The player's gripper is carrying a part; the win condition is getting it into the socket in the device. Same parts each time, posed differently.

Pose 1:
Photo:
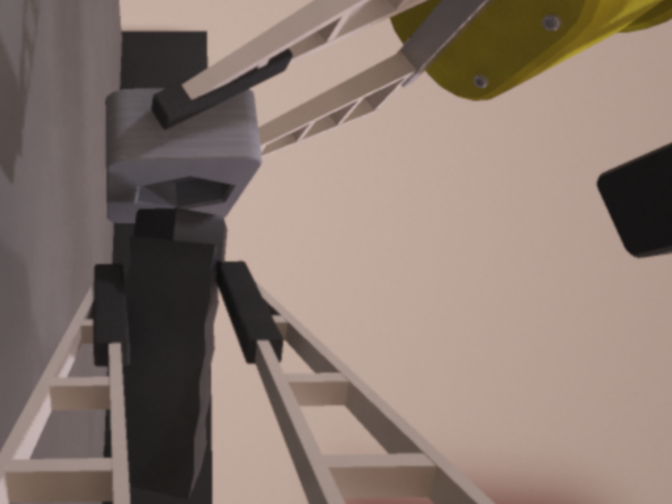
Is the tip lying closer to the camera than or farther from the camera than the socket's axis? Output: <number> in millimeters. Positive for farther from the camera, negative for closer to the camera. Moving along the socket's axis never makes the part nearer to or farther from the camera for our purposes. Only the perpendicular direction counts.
-2.6

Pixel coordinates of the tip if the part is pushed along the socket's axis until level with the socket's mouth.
(181, 192)

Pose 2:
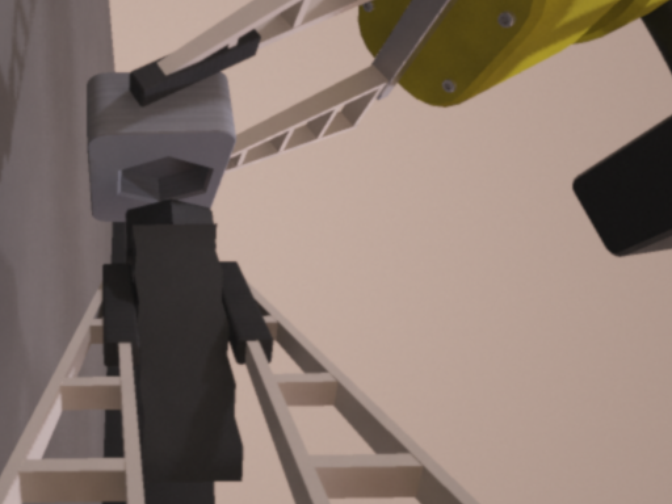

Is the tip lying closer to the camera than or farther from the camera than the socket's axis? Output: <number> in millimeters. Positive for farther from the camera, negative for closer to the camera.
0.0

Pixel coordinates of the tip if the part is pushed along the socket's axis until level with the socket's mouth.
(163, 182)

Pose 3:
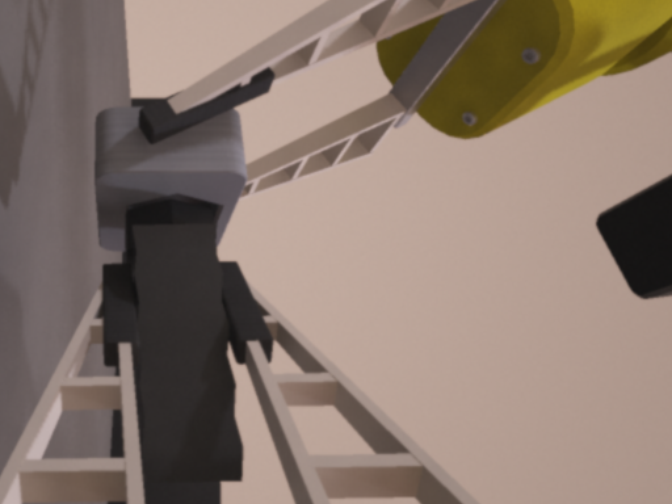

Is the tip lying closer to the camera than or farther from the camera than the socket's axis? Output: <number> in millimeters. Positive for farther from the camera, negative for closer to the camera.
-2.1

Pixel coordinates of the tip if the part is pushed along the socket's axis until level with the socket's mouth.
(166, 214)

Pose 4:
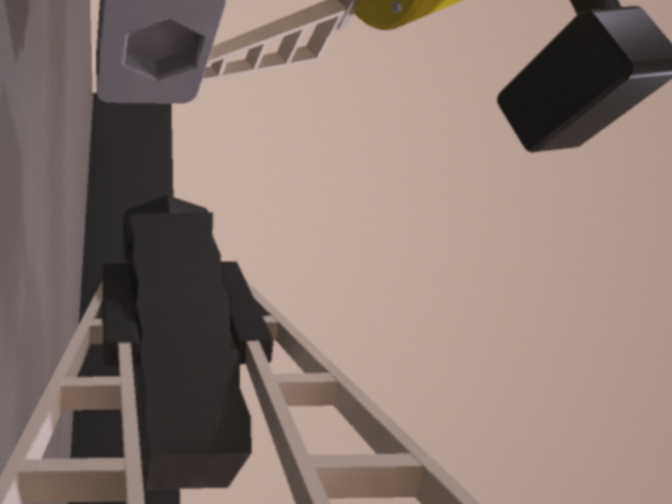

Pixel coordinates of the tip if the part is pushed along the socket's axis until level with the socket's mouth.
(149, 52)

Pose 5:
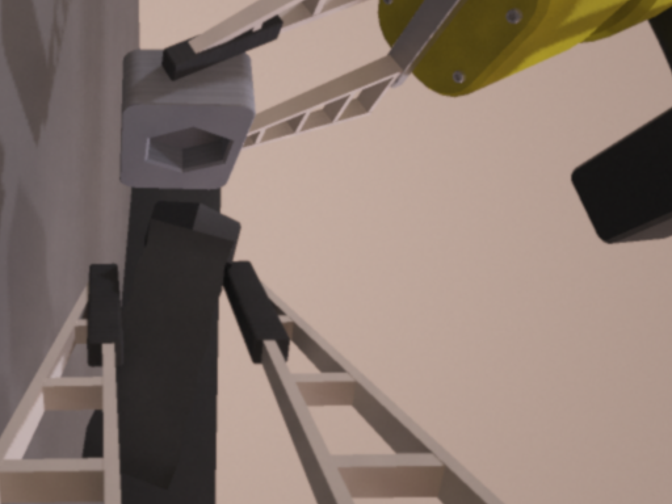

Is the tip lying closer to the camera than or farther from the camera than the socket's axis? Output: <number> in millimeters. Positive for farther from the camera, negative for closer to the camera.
-14.4

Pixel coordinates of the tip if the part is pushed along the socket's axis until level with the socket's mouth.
(194, 129)

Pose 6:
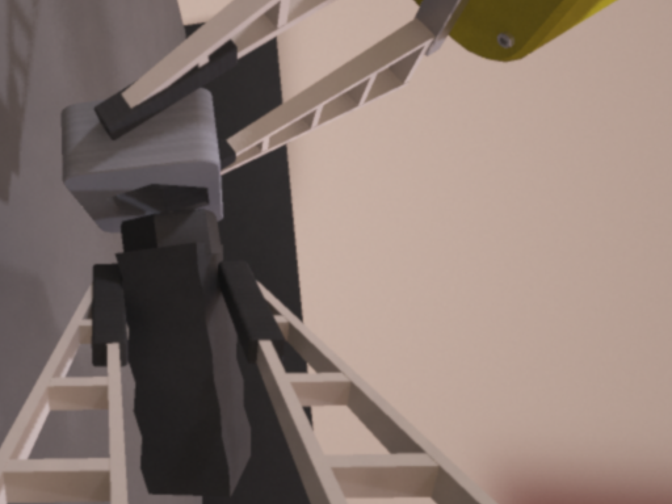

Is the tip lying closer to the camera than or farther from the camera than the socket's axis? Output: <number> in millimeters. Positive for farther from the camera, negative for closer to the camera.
+0.6

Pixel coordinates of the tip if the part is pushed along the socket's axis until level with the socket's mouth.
(166, 201)

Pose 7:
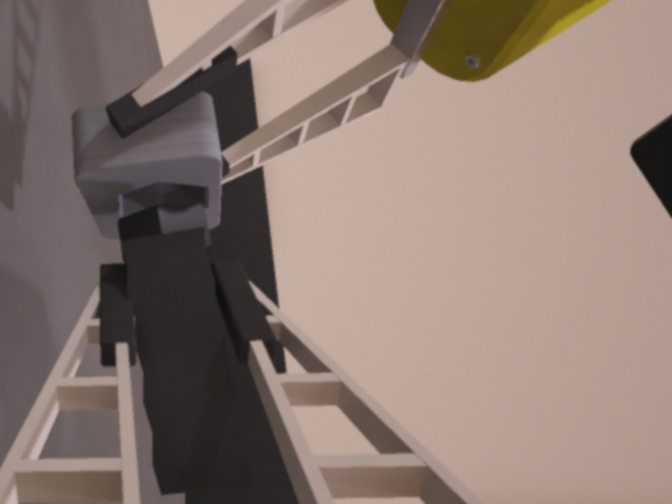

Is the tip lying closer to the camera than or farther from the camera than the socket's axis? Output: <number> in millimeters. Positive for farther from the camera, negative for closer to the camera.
-5.4

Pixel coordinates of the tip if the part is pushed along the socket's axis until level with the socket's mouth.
(159, 196)
